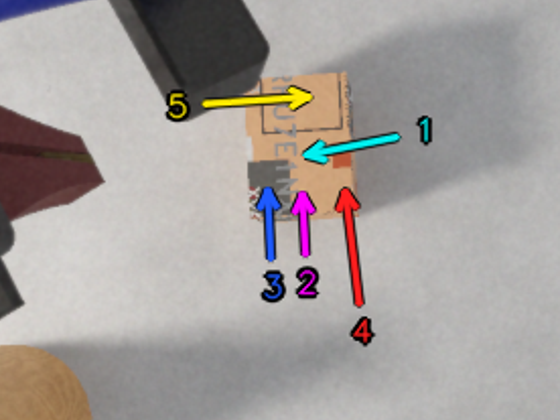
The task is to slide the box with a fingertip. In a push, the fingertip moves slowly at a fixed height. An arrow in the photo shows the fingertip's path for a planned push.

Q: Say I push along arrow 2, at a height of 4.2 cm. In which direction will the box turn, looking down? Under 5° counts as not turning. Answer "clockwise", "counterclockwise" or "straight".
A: straight
